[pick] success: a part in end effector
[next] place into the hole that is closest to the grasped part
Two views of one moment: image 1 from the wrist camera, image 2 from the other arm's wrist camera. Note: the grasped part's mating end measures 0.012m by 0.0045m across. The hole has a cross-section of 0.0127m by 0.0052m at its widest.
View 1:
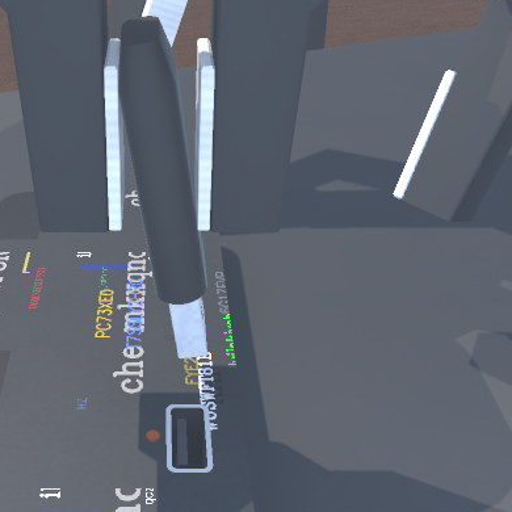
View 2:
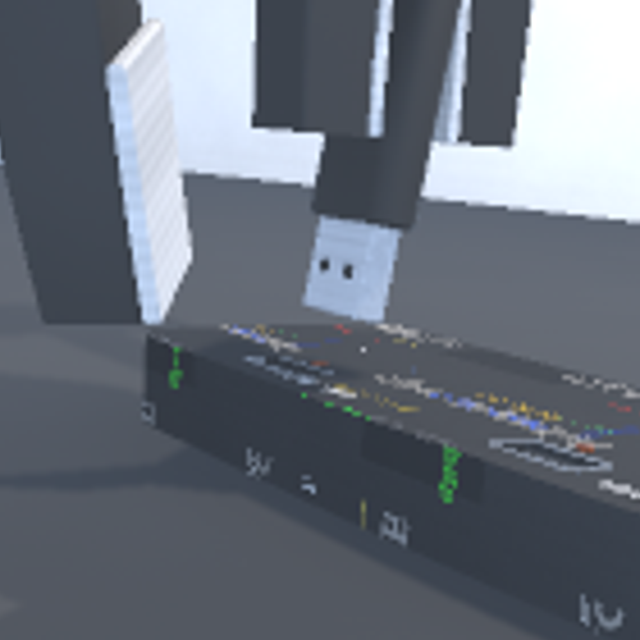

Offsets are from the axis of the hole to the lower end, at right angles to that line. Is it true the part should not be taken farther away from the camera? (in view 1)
Yes

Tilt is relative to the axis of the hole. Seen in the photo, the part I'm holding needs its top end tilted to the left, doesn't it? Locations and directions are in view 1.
No

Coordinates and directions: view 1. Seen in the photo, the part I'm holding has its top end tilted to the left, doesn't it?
Yes
